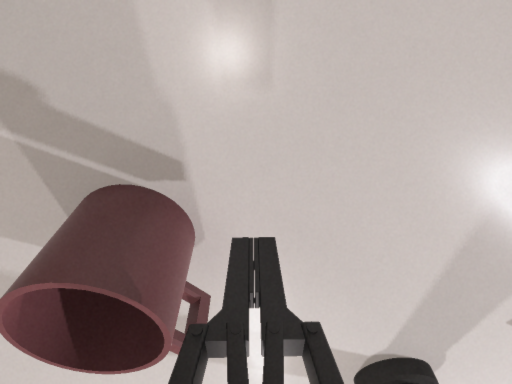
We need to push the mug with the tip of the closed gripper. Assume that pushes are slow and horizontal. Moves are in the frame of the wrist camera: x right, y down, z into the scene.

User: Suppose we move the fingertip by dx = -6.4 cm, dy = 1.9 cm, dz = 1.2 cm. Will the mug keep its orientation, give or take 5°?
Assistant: Yes
